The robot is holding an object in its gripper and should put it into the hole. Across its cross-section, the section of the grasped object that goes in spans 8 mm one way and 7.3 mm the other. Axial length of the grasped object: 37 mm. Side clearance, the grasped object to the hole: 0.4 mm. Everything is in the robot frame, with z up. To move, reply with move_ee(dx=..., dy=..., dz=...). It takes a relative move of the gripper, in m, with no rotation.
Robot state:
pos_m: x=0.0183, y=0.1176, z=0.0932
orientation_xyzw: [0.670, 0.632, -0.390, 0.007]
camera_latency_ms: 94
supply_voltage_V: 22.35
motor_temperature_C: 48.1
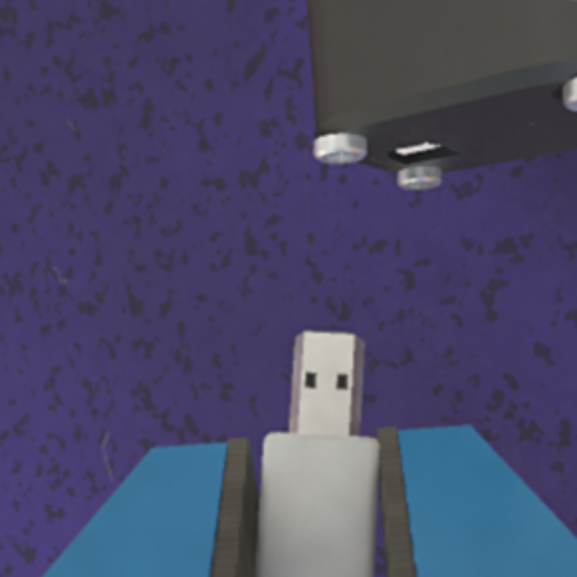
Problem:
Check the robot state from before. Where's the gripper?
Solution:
x=0.0183, y=0.1176, z=0.0932

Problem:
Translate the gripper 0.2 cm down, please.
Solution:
move_ee(dx=0.0000, dy=0.0000, dz=-0.0020)
